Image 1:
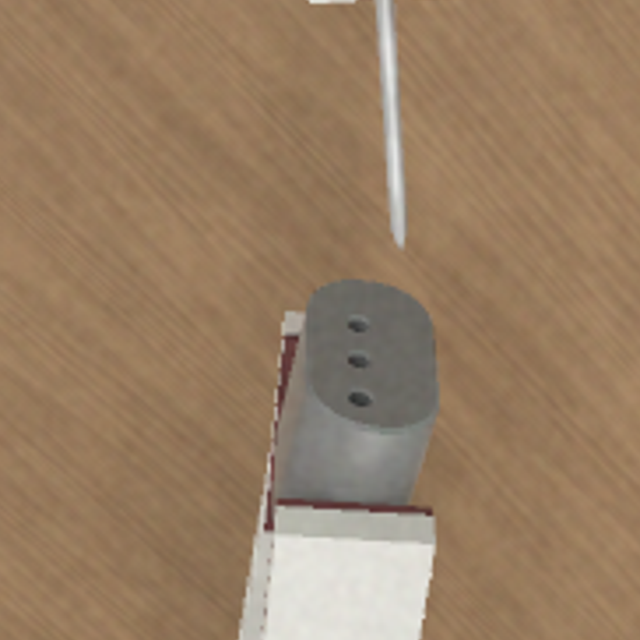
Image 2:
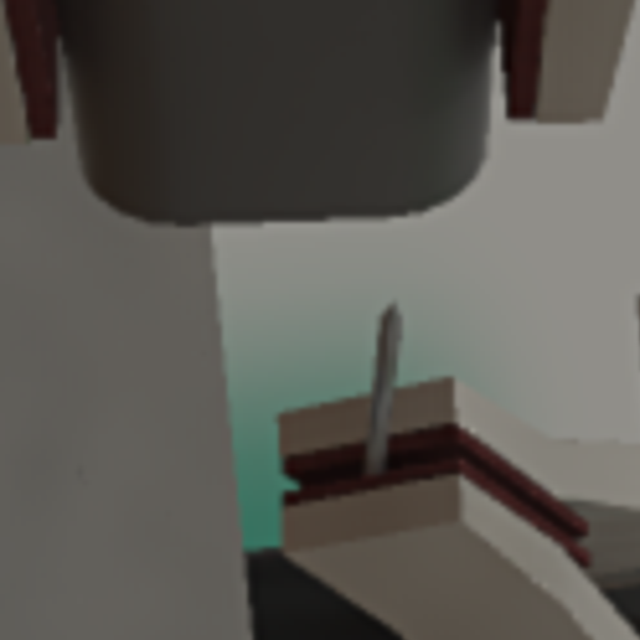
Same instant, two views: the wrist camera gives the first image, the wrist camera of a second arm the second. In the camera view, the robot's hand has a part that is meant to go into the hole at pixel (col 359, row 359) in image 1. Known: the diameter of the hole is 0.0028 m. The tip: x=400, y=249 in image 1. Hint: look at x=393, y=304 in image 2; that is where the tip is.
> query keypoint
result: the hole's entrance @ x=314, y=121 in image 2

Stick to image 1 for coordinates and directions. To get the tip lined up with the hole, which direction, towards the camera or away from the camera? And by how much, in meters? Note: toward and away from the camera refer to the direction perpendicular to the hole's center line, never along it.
away, 0.0060 m
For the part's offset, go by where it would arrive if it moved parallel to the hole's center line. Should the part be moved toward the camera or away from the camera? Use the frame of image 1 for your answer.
away from the camera
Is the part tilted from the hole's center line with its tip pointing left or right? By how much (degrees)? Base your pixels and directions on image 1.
right, 16°
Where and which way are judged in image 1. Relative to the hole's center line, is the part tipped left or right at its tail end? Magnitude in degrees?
left, 16°
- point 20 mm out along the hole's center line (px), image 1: x=394, y=231
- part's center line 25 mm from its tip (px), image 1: x=388, y=55
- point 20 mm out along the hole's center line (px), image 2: x=318, y=292
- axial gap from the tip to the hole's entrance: 0.0218 m
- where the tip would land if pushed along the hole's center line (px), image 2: x=396, y=120
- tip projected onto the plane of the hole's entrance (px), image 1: x=361, y=391
